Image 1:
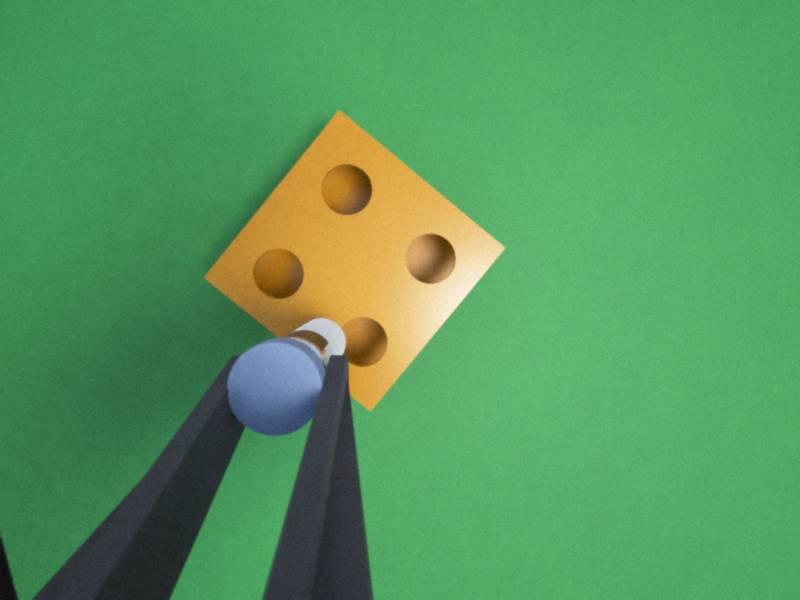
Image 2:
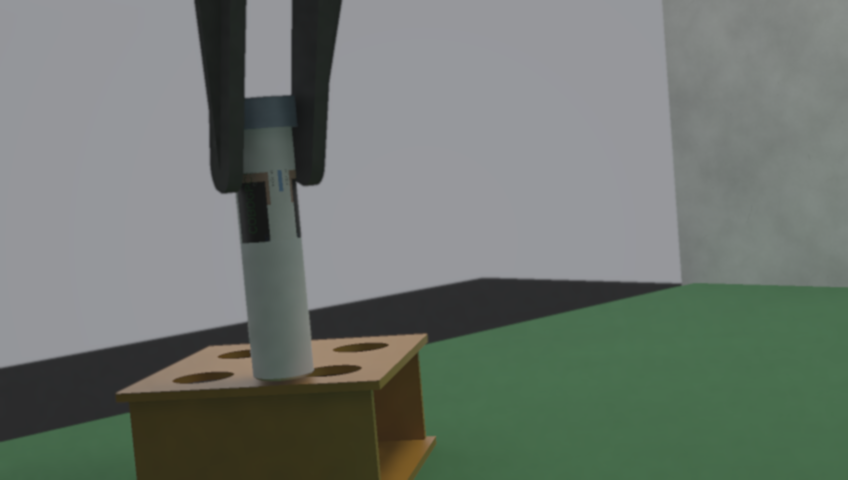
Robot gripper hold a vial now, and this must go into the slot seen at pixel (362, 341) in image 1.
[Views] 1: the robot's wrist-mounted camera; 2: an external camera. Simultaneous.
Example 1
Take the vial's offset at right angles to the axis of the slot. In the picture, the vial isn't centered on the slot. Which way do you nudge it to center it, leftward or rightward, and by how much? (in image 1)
Rightward, 17 mm
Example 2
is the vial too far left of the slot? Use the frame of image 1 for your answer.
yes
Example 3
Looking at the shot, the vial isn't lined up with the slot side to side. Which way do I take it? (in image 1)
Right
